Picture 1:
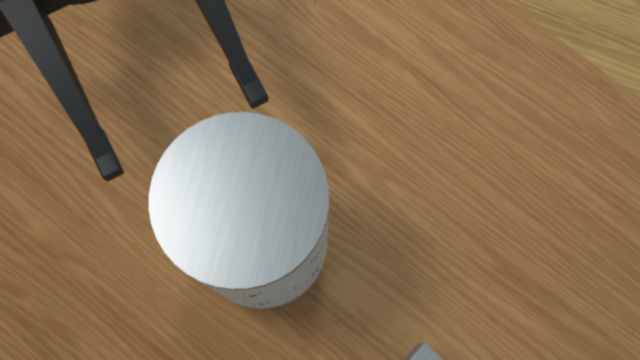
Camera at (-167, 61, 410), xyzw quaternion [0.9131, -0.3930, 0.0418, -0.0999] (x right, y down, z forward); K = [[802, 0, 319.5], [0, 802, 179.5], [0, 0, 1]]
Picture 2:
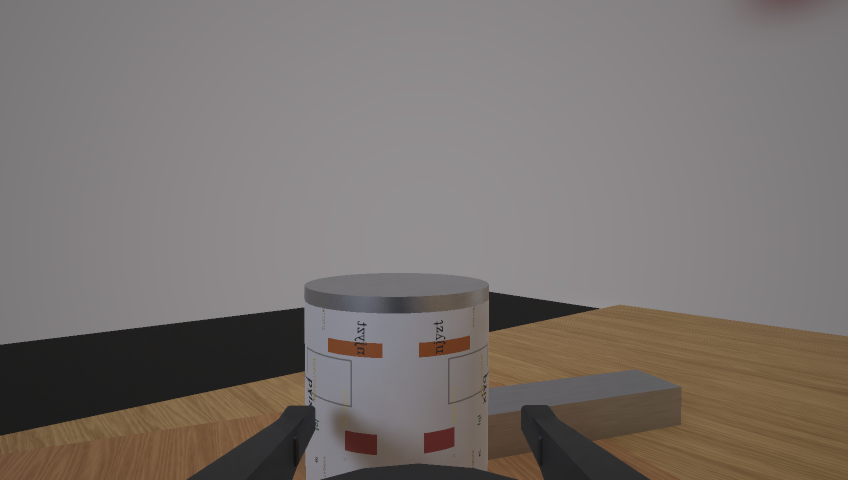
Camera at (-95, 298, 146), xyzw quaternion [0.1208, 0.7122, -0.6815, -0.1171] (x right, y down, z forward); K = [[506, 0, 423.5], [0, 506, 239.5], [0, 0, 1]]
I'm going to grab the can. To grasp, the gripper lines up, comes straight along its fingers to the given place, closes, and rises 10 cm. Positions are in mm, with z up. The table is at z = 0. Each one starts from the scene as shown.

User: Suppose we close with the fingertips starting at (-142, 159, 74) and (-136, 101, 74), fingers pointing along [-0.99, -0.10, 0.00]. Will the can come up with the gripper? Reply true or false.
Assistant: false

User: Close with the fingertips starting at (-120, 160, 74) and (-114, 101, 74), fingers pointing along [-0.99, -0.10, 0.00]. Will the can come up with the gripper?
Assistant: No.

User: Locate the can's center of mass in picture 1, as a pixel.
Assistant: (252, 225)
